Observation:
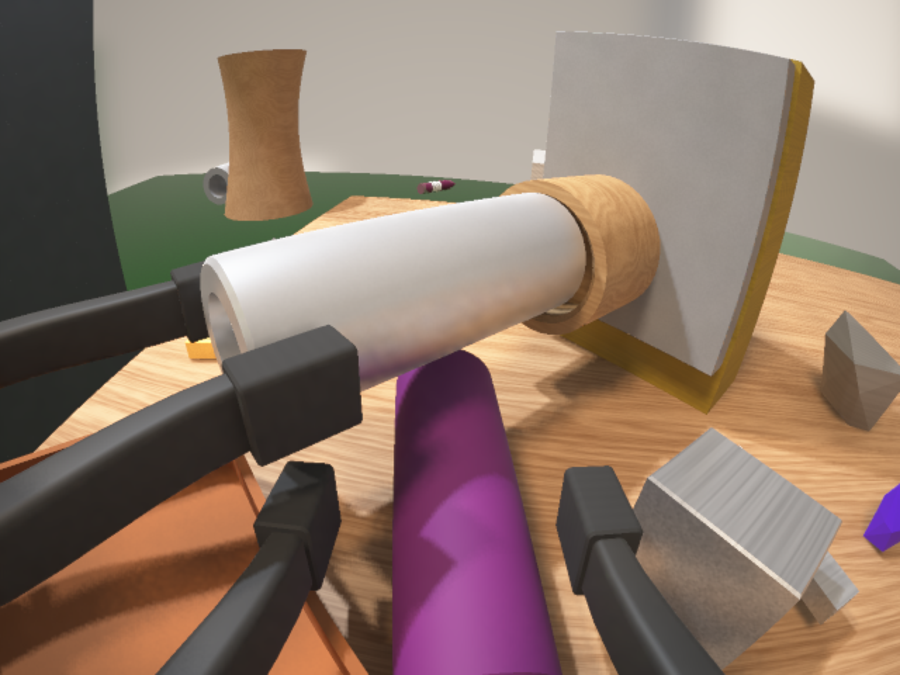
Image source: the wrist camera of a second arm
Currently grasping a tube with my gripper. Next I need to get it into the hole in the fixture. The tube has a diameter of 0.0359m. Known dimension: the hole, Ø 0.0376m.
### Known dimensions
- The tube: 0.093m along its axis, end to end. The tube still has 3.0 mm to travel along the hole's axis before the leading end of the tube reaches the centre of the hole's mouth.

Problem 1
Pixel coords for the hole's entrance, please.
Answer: (539, 259)

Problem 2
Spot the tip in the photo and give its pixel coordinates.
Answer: (536, 251)

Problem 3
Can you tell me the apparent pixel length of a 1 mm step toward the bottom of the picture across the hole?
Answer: 3.2

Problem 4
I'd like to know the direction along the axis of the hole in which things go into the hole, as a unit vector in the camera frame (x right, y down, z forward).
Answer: [0.76, -0.30, 0.58]

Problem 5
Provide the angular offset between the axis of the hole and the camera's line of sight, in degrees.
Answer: 41

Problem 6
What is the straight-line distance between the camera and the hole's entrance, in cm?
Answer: 14.9 cm

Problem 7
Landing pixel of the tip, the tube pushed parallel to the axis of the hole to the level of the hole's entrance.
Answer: (542, 249)

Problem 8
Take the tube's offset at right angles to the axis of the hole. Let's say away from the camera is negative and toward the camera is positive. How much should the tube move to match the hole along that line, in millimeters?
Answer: -2.3 mm

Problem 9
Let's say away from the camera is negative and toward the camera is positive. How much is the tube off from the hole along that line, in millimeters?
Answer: +2.3 mm

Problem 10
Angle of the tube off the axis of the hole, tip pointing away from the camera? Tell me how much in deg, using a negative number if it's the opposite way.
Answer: +1

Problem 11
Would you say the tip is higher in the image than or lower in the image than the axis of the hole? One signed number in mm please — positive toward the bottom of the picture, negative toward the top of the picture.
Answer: -2.6

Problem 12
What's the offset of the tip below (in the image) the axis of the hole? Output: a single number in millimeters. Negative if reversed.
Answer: -2.6

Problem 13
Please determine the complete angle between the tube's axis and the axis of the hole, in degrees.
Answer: 1
